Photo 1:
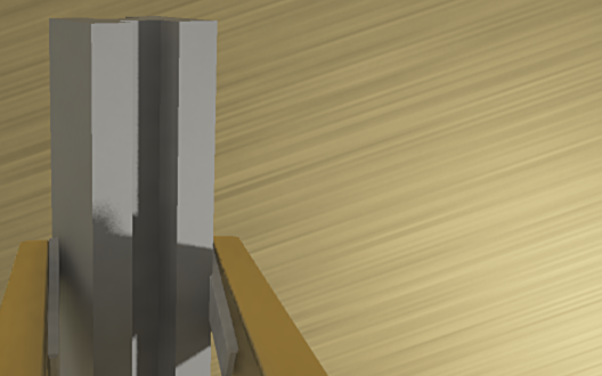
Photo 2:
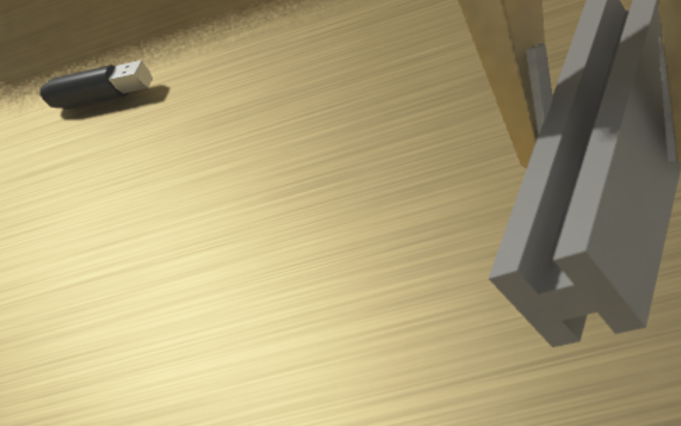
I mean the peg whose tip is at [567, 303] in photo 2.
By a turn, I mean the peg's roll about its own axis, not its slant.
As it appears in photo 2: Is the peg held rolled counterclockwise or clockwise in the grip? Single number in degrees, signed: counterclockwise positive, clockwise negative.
18
